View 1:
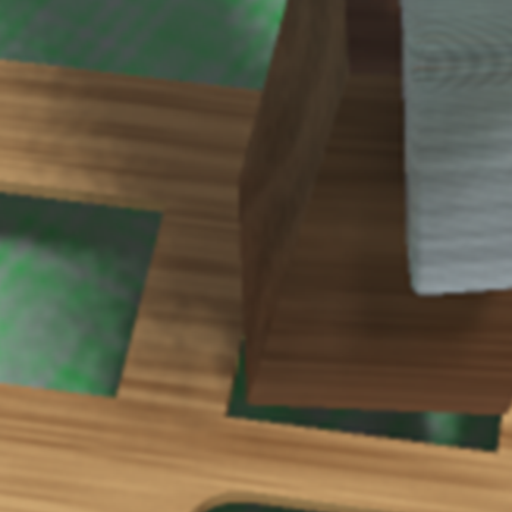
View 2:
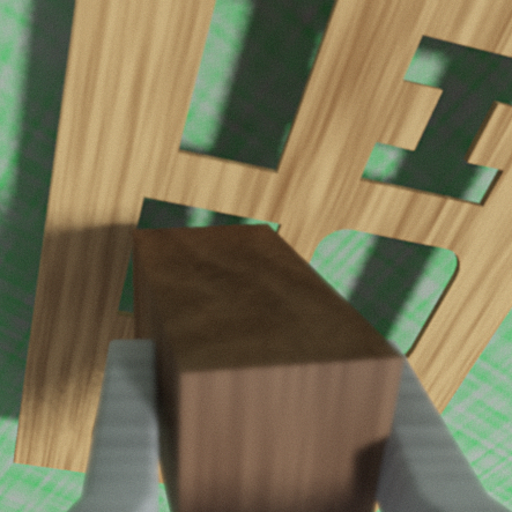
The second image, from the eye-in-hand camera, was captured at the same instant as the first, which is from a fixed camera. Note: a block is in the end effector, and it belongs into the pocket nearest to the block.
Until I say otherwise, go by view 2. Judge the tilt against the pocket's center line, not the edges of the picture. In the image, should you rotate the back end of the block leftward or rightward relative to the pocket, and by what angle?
Leftward, 7.9°
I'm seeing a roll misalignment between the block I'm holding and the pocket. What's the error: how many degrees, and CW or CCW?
12.3° CCW
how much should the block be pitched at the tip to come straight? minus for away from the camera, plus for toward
+8.0°
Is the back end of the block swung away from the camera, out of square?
No
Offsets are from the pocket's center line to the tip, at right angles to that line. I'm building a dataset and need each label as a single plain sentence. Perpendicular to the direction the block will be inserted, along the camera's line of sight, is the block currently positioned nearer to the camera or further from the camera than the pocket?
It is positioned further from the camera.
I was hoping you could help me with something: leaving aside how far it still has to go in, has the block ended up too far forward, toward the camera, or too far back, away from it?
back
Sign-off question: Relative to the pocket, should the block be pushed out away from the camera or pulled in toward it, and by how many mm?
In toward the camera, 1.2 mm
